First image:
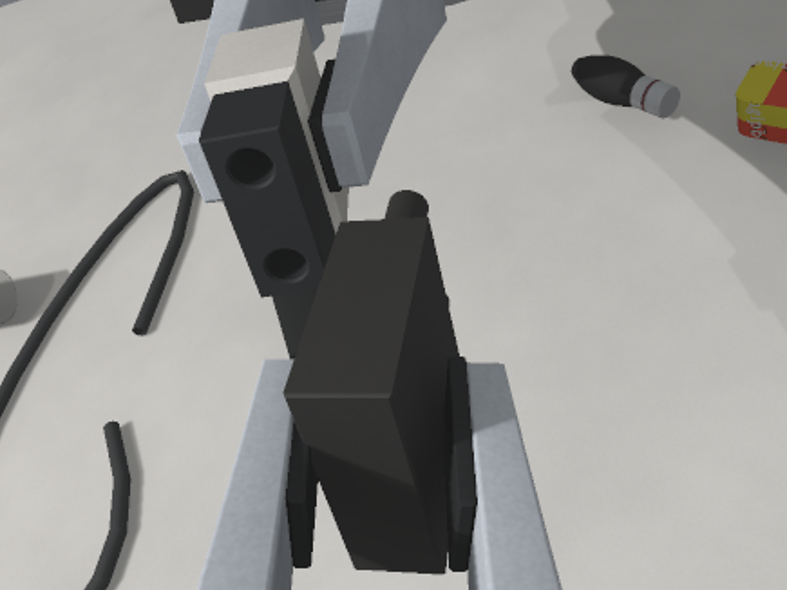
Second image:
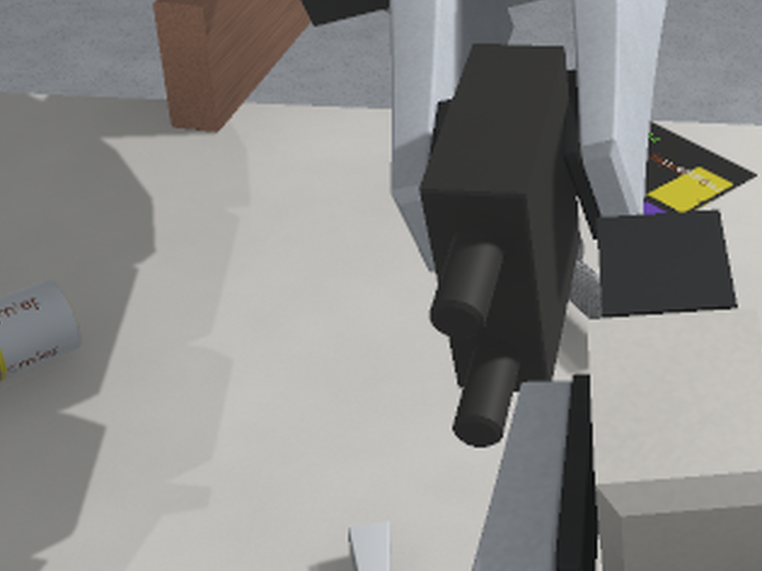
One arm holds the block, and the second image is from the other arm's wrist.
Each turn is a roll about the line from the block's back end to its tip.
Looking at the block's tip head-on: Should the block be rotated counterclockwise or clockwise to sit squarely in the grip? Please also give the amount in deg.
counterclockwise, 13°
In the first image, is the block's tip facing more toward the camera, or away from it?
away
